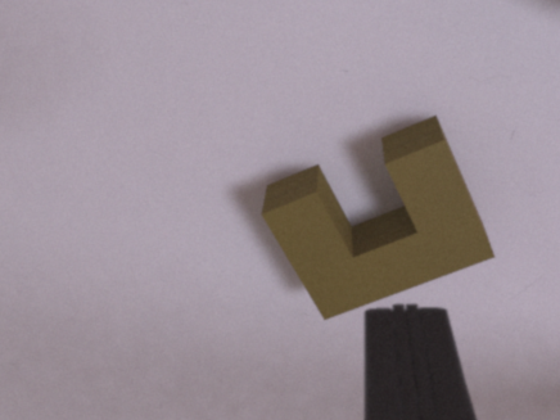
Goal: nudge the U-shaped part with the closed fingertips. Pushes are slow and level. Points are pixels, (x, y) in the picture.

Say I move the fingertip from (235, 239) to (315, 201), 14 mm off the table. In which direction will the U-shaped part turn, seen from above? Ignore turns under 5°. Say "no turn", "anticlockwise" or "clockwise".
clockwise
